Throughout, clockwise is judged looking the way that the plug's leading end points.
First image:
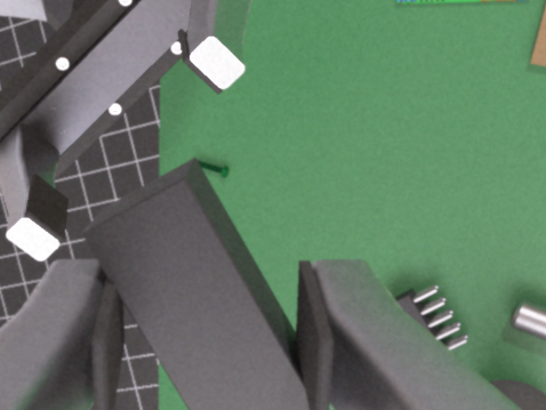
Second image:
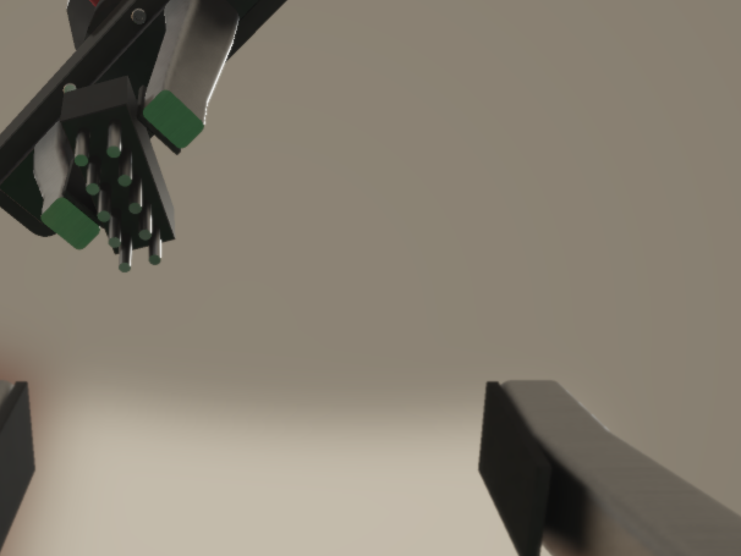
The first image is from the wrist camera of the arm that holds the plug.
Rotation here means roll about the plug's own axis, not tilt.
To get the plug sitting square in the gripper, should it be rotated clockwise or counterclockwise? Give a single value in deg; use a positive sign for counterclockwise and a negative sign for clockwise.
-30

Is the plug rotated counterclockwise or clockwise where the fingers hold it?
counterclockwise
